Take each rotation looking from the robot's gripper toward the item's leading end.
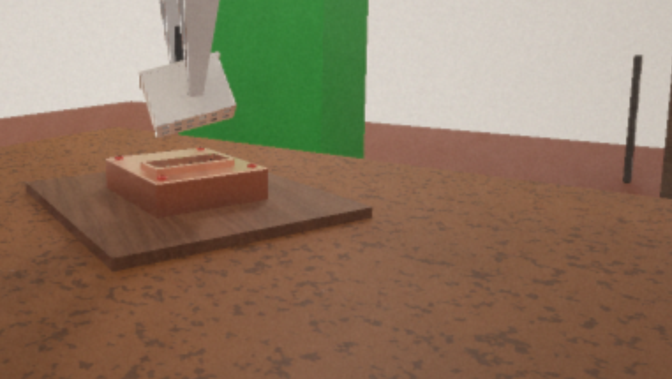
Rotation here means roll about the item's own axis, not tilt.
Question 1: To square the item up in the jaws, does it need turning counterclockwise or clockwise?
Counterclockwise
